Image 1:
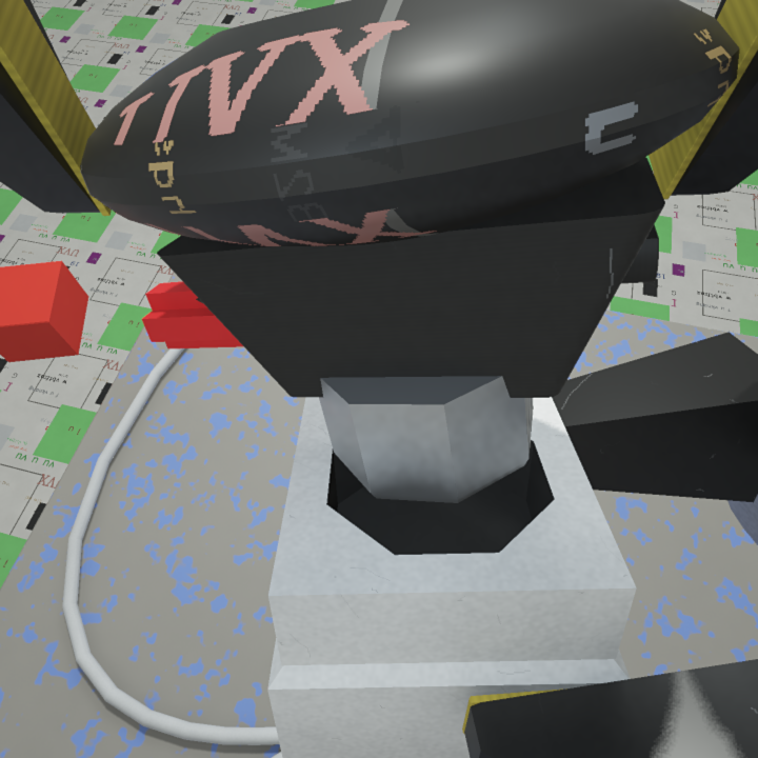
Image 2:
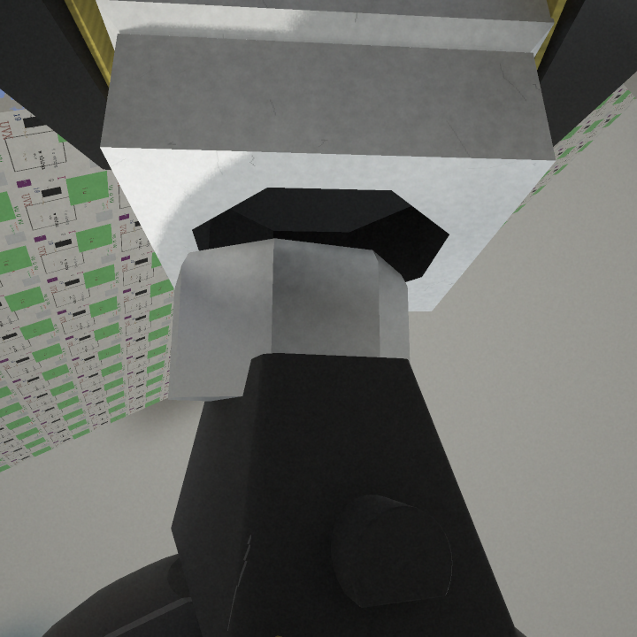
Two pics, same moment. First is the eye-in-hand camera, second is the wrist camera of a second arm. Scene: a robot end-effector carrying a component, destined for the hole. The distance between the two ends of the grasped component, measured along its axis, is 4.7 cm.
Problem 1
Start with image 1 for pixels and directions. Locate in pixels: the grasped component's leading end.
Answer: [435, 438]

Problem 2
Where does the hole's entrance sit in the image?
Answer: [436, 470]

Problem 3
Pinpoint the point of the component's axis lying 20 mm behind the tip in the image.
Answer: [411, 292]

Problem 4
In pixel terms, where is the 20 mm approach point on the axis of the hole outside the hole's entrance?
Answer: [440, 324]

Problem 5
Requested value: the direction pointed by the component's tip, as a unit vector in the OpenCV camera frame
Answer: [0.18, 0.85, 0.50]

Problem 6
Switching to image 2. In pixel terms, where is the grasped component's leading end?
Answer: [289, 276]

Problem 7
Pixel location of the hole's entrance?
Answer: [319, 255]

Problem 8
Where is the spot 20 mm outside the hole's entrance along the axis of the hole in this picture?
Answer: [323, 439]

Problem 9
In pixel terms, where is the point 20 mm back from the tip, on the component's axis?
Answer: [287, 466]

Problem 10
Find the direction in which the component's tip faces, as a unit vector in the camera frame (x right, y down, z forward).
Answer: [0.00, -0.98, 0.19]

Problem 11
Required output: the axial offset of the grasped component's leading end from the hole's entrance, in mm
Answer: 2.5

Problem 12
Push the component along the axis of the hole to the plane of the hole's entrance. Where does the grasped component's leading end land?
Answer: [289, 255]

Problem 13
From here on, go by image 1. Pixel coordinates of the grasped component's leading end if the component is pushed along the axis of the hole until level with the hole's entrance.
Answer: [434, 453]

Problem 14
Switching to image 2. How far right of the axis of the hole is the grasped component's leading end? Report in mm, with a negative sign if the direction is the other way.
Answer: -3.3

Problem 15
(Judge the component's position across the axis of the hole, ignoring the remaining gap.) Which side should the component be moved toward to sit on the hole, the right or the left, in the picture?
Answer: right

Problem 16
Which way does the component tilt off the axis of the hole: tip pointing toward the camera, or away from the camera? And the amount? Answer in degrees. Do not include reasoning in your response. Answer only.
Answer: 8° toward

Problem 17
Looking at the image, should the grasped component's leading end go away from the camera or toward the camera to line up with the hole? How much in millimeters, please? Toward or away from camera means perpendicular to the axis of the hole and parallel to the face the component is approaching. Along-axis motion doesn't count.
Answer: 0.2 mm away

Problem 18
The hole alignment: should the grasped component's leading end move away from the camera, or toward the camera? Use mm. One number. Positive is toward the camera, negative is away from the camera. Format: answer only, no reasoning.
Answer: -0.2

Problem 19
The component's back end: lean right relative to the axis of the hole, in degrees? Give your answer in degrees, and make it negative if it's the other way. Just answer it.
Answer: -1

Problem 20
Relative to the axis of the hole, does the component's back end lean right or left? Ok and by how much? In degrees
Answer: 1° left

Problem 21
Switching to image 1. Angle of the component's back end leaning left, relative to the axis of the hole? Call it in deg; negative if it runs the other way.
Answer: +9

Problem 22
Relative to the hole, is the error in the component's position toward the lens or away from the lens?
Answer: Away from the lens

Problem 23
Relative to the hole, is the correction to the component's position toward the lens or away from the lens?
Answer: Toward the lens
